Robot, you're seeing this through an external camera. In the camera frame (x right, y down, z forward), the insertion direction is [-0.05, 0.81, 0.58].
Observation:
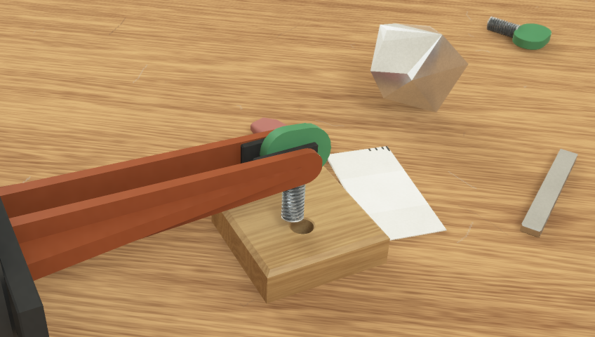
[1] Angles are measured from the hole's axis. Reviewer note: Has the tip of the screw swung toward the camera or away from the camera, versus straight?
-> The tip has swung 10.8° toward the camera.
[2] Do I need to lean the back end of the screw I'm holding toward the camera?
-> Yes.
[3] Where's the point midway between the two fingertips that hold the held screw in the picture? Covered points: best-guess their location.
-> (309,151)
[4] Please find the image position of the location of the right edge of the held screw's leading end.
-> (303,218)
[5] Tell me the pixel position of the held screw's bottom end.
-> (292,217)
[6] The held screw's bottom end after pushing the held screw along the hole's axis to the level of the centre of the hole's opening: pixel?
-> (291,227)
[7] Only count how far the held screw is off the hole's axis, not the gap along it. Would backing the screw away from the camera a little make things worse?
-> No
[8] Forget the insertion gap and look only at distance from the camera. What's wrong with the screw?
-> Too close to the camera.
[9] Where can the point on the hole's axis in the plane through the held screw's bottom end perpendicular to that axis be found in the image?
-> (302,215)
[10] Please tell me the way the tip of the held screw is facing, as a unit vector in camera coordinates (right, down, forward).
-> [-0.05, 0.91, 0.42]
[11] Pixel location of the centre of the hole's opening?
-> (302,225)
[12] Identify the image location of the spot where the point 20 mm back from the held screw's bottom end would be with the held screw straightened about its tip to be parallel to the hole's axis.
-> (294,170)
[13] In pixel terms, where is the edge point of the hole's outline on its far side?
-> (302,217)
